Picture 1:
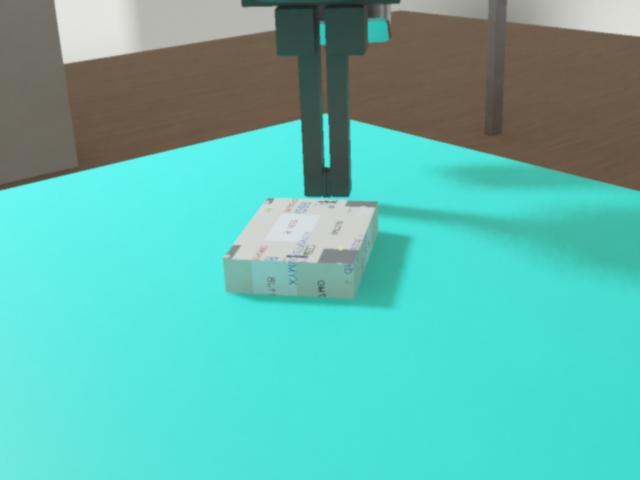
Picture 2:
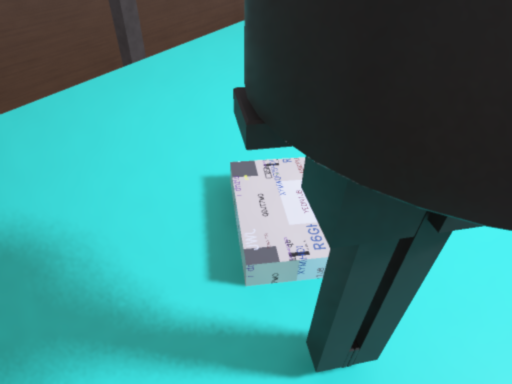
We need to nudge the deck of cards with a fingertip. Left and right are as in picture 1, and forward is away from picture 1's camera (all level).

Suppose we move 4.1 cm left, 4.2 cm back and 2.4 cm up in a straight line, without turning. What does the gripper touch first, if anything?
Nothing
